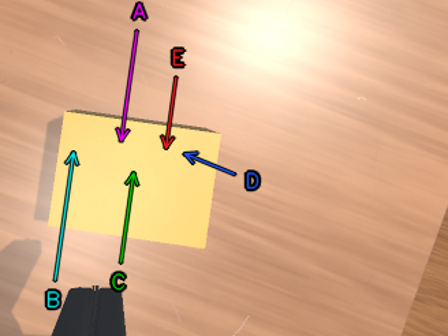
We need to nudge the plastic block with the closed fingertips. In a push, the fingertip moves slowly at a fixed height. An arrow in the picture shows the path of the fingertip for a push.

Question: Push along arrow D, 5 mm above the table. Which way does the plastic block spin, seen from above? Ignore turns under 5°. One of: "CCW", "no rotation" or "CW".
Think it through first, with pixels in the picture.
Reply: The push goes from [234, 174] to [185, 153].
In the picture, it goes mostly left.
The center of mass is at [134, 172]. Projected to the push's height, it's at [134, 167].
The push's line passes above the center of mass.
Pushing left, above the center of mass, turns it counterclockwise.
Answer: CCW
